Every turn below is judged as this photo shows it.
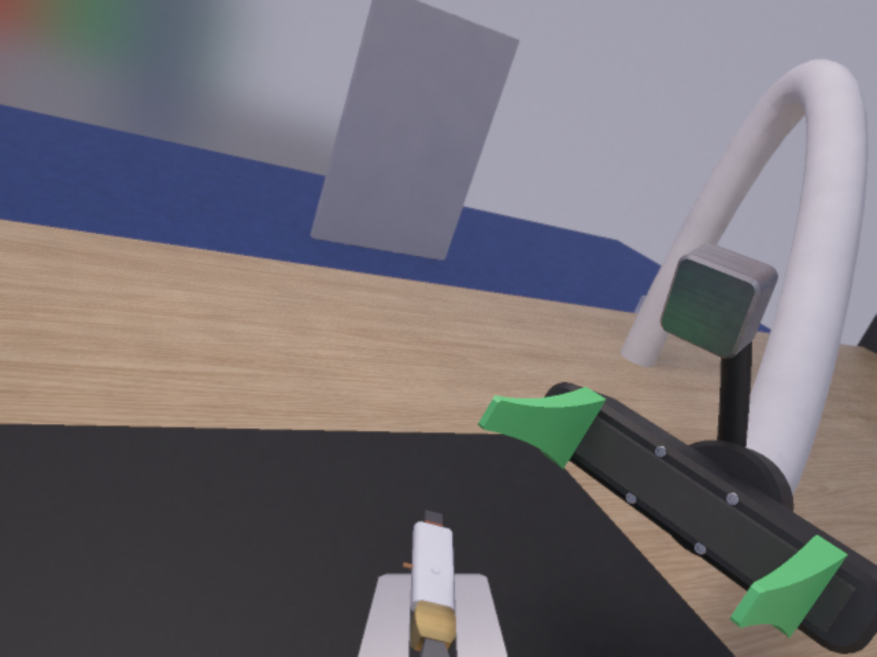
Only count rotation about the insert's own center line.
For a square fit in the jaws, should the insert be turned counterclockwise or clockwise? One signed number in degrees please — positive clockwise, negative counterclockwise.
-18
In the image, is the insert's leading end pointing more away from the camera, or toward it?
Away
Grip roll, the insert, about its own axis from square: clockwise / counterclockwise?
Clockwise
